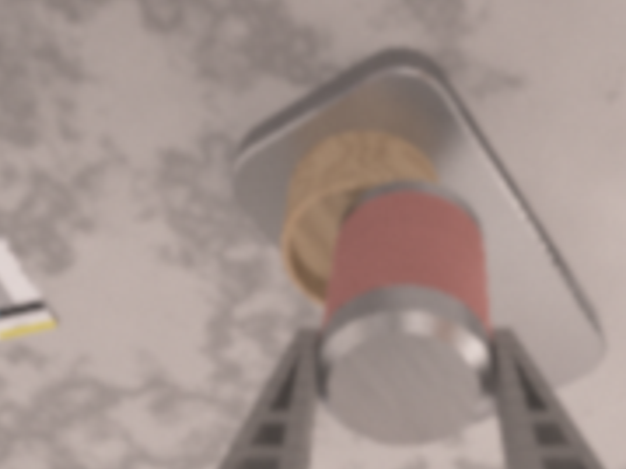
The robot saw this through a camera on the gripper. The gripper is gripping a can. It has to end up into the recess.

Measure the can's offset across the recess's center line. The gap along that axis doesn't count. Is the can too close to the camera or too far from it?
Too close
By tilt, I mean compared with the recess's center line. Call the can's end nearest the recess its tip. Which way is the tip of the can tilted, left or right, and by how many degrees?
Right, 3 degrees
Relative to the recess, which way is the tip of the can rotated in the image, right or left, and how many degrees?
Right, 3 degrees
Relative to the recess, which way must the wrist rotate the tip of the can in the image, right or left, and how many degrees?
Left, 3 degrees
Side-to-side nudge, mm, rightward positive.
-8.0 mm
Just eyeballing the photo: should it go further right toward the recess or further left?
It should go further left.
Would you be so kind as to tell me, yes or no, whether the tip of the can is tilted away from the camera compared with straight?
Yes
